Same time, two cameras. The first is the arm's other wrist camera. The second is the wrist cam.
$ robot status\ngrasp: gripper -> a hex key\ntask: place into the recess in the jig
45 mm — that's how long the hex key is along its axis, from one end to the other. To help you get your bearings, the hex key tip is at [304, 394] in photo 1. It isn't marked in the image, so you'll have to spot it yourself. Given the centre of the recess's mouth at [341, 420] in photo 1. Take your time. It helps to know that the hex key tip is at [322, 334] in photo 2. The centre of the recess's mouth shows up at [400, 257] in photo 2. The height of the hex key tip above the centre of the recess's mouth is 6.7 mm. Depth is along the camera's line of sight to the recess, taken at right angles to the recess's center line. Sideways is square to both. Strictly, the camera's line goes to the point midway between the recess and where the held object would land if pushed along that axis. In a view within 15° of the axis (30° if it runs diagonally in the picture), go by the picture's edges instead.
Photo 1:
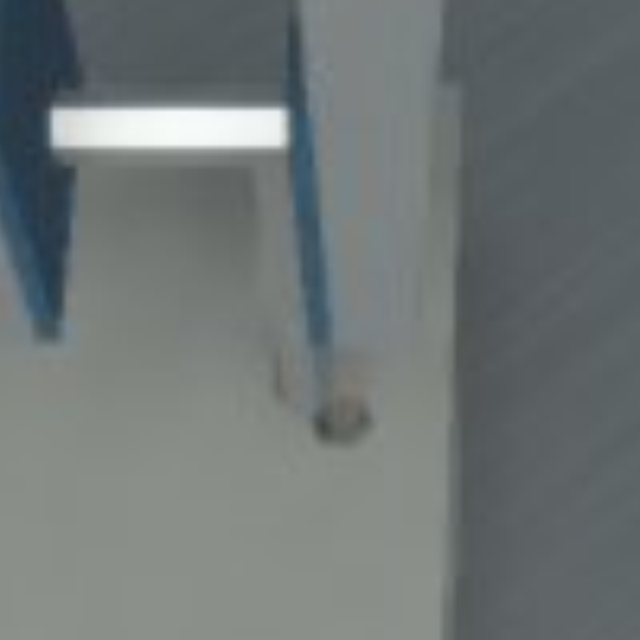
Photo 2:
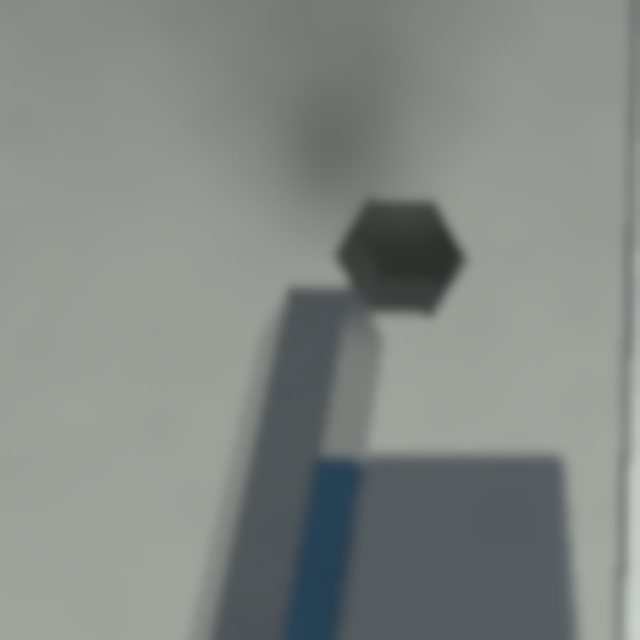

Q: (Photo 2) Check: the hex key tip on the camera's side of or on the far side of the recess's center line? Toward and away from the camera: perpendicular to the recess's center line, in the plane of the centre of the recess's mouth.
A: Far side

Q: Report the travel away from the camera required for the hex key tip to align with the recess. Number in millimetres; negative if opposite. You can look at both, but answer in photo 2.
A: -2.2

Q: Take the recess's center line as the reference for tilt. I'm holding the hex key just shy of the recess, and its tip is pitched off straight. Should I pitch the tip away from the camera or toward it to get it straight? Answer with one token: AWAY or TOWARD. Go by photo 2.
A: AWAY

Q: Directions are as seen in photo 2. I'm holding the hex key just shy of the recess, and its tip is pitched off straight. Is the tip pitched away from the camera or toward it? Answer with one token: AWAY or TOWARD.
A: TOWARD

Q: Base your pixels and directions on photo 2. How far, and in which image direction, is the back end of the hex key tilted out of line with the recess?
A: 5° to the right

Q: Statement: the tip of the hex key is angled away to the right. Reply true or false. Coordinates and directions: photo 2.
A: false
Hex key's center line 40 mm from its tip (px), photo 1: [274, 148]
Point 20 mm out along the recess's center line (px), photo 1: [321, 293]
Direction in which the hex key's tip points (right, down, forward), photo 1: [0.02, 0.46, 0.89]
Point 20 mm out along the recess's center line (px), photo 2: [346, 401]
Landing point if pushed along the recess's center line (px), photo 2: [341, 288]
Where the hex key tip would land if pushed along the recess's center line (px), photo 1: [311, 434]

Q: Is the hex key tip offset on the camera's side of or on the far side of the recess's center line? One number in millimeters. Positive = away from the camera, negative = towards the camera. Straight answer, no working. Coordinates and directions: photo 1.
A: -0.9

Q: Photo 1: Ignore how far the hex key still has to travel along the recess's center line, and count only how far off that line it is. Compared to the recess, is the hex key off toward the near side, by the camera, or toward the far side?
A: Toward the near side, 0.9 mm.

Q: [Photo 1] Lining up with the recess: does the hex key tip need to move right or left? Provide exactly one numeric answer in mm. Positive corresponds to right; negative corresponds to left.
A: 2.7
